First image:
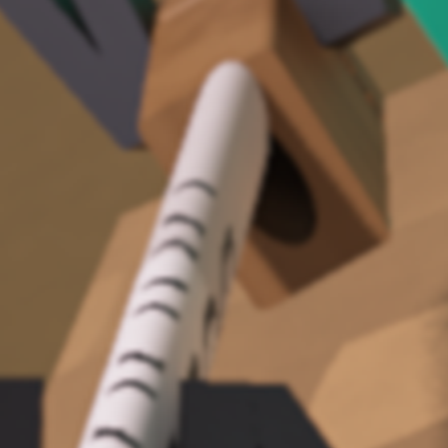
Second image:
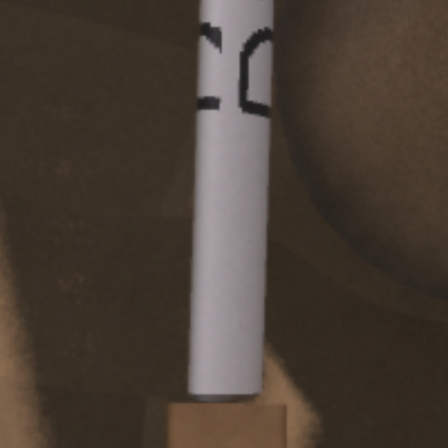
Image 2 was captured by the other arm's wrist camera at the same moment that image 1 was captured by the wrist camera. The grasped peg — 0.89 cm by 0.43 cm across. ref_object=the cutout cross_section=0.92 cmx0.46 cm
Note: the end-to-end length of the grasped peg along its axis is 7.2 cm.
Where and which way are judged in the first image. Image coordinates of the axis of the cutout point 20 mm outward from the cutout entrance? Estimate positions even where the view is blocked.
[257, 316]

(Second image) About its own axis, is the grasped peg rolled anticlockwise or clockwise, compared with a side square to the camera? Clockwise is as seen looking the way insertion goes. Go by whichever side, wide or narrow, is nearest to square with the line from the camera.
Clockwise

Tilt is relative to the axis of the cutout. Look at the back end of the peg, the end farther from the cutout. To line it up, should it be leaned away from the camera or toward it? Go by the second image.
Away

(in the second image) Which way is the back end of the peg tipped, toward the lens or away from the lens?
Toward the lens

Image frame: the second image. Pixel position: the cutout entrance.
[224, 405]

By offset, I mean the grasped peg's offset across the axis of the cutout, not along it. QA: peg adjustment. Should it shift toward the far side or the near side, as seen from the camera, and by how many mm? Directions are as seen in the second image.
Far side, 3.7 mm

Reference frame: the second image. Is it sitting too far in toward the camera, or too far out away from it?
Too far in toward the camera

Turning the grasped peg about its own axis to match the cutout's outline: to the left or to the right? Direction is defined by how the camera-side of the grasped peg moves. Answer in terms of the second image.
Right

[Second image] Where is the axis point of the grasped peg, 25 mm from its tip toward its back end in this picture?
[234, 89]

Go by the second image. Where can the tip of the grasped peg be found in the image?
[225, 399]

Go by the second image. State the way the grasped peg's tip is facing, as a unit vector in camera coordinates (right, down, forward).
[-0.03, 1.00, -0.02]

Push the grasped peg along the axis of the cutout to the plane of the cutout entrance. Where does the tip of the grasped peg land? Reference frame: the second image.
[225, 404]

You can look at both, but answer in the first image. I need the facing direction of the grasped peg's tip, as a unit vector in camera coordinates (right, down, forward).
[0.11, -0.19, 0.98]

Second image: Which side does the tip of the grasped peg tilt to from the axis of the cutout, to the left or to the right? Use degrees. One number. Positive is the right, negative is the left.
-1.4

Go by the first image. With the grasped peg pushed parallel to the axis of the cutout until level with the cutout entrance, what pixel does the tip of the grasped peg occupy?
[231, 130]

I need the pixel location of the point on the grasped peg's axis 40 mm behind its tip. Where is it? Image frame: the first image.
[157, 383]

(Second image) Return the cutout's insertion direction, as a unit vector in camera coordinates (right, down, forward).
[-0.01, 1.00, -0.10]

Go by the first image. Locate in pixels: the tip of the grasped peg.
[231, 132]

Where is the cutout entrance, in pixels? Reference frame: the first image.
[264, 181]

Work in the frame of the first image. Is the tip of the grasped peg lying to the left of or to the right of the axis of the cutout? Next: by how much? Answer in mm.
Left, 2.1 mm

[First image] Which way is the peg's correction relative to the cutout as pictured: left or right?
Right
